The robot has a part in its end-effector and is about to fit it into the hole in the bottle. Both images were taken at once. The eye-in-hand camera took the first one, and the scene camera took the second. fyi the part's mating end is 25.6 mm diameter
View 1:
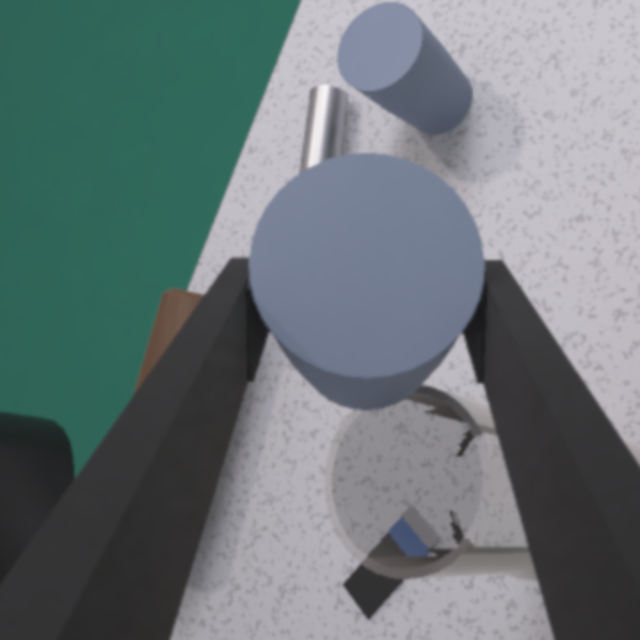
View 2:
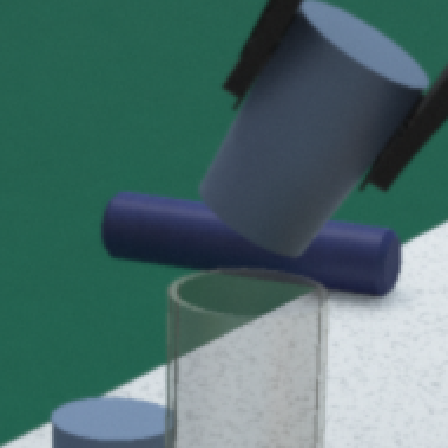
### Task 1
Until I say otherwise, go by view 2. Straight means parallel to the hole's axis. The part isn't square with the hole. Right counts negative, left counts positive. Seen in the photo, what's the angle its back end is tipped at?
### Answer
-30°

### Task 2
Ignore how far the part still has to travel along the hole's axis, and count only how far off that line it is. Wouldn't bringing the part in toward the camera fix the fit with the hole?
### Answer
Yes

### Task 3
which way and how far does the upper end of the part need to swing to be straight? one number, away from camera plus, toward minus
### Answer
+3°

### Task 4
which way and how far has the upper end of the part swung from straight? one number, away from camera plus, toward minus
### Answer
-3°
